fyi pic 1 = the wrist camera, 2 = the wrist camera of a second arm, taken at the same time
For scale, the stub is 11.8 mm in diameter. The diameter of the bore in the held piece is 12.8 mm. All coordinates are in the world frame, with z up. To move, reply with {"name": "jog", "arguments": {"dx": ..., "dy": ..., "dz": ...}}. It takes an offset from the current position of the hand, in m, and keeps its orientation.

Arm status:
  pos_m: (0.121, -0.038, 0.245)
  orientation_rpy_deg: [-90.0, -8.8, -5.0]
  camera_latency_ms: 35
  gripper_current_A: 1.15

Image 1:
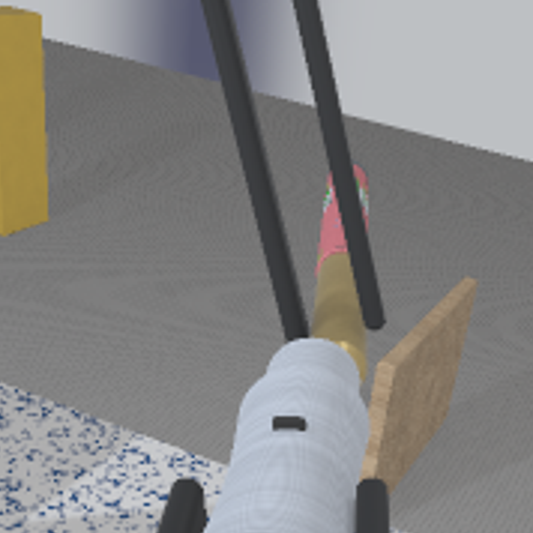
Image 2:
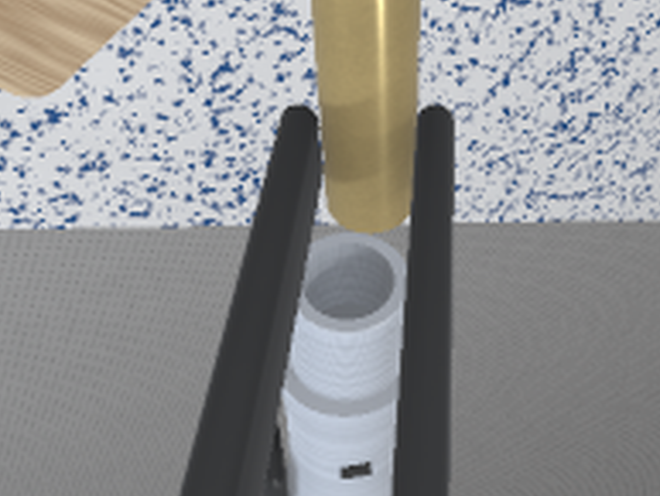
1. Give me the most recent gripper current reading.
1.15 A
